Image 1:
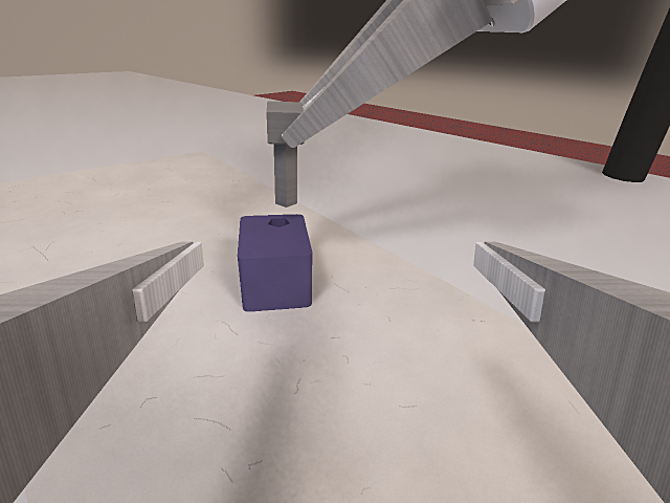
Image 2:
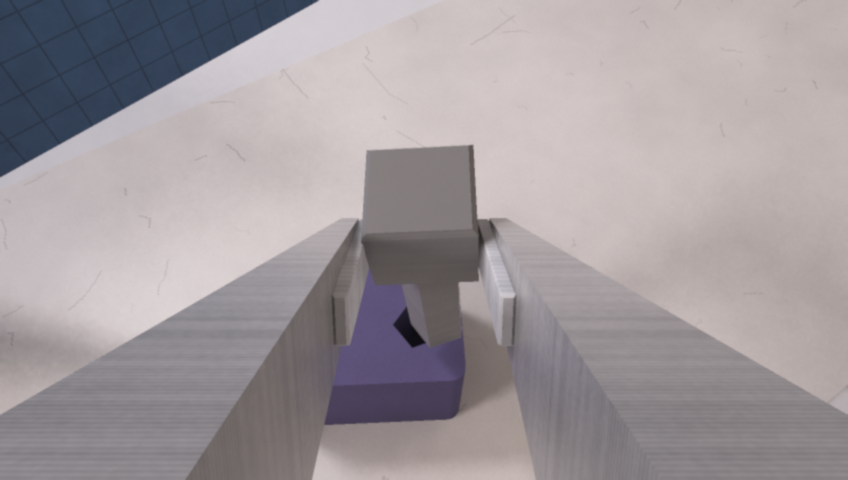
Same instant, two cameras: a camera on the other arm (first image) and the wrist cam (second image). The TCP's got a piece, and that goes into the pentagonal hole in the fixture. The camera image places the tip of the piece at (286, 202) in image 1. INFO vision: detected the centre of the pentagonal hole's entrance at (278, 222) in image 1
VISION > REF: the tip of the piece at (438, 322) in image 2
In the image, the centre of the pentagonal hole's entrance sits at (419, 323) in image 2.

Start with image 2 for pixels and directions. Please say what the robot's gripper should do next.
Swing the piece's upper end 5° right, pivoting on its tip. Roll it 3° counterclockwise, as seen from its upper end. Move the piece 5.3 mm left and 5.2 mm to the far side. Then slide it straight in.
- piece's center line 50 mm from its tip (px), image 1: (285, 126)
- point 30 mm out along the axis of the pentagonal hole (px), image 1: (277, 179)
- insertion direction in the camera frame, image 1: [-0.04, 0.86, 0.50]
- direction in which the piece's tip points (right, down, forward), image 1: [-0.07, 0.82, 0.57]
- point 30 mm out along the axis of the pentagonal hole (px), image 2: (418, 273)
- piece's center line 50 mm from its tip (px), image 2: (424, 223)
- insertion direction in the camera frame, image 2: [0.00, 0.53, 0.85]
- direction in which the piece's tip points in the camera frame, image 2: [0.08, 0.52, 0.85]
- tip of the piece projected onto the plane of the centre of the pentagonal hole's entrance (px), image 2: (437, 340)
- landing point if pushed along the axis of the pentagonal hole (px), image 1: (286, 218)
